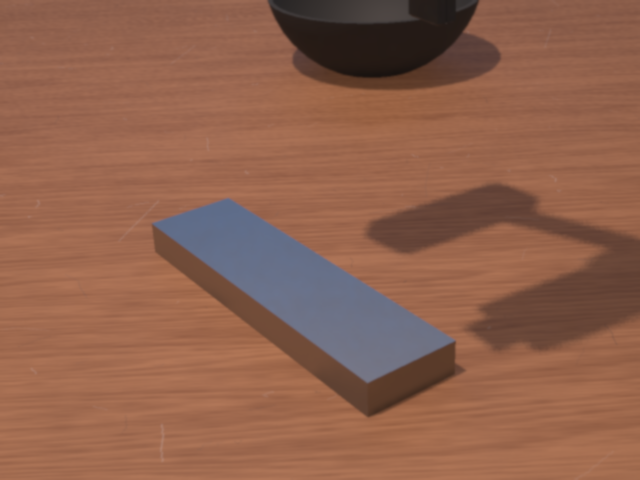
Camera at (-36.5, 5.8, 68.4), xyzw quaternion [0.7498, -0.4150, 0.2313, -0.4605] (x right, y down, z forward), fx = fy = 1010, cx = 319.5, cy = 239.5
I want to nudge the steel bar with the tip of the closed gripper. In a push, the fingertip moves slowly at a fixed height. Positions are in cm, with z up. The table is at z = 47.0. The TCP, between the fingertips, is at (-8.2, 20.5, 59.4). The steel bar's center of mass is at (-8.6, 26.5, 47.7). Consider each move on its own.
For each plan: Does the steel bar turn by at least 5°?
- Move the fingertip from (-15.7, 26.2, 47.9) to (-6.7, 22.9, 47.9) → Yes
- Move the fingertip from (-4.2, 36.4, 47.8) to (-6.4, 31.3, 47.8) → No
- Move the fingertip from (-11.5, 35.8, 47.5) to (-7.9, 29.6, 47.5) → Yes
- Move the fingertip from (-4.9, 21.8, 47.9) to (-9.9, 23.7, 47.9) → Yes
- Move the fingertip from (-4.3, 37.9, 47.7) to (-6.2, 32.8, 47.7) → No
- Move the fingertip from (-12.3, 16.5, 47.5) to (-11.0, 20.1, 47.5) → No
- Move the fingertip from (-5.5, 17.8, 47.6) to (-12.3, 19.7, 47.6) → Yes
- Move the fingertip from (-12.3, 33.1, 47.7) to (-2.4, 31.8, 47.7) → Yes
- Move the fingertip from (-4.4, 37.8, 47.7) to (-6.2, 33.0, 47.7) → No
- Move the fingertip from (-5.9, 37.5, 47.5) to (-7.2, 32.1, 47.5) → No
